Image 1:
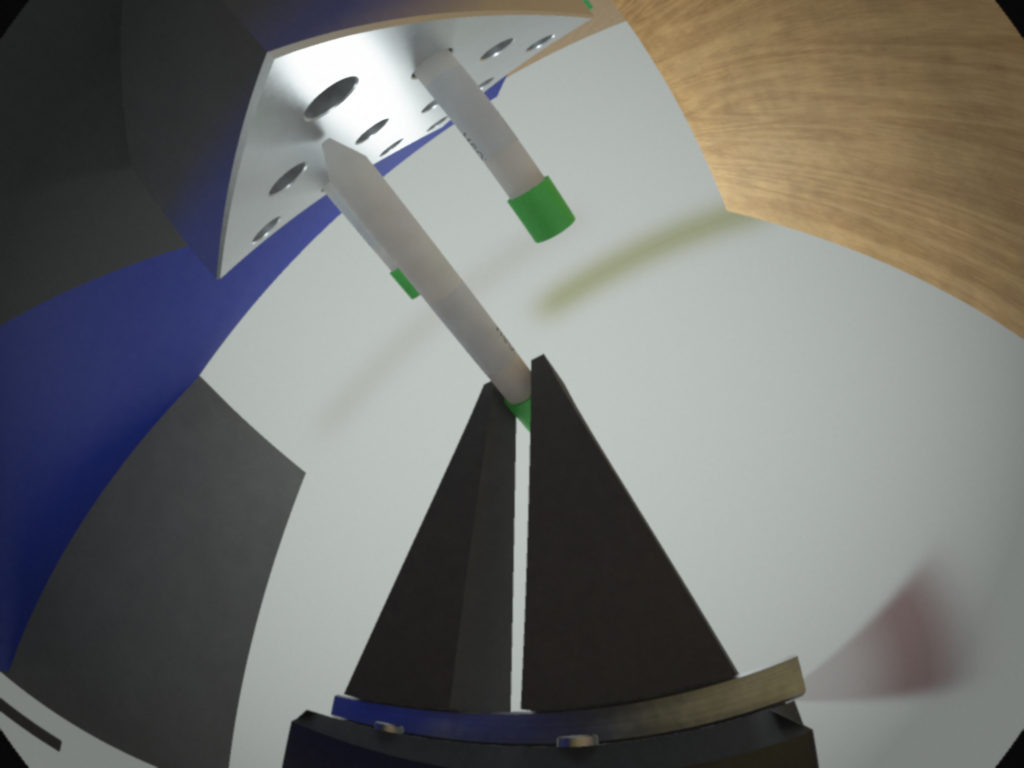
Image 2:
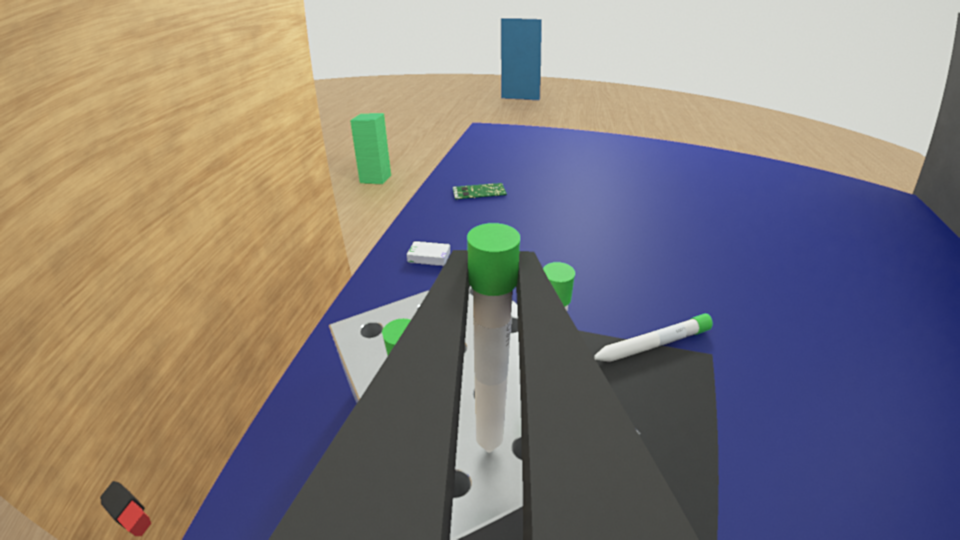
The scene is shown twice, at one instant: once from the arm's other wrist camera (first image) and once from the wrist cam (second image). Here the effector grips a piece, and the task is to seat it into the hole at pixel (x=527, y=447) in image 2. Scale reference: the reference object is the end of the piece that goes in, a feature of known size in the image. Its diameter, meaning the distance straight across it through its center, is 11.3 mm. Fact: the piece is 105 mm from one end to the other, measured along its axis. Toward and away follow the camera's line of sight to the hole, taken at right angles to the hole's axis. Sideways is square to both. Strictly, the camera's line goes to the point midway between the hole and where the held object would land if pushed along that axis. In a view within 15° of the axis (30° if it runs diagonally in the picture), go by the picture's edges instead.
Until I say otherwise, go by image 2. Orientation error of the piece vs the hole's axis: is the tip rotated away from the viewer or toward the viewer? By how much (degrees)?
0°

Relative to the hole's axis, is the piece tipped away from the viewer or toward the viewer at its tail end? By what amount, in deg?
0°

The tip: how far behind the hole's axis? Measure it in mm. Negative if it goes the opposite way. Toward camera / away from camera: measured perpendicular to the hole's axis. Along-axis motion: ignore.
-3

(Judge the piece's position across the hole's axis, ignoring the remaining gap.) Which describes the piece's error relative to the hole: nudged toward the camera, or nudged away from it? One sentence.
It's nudged toward the camera.

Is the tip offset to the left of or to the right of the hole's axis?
left

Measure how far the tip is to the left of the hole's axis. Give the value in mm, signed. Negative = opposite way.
16

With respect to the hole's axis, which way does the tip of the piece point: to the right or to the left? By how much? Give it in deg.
1° left

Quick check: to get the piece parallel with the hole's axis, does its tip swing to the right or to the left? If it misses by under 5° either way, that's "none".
none
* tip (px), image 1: [326, 141]
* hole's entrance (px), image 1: [288, 179]
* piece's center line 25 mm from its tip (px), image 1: [382, 212]
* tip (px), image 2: [489, 449]
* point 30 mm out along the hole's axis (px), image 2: [532, 407]
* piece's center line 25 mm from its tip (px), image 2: [490, 417]
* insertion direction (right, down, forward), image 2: [0.02, 0.81, 0.59]
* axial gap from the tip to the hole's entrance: 1 mm
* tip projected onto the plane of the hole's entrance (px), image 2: [489, 450]
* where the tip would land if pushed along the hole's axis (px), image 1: [323, 138]

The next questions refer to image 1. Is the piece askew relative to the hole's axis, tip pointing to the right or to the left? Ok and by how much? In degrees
1° right
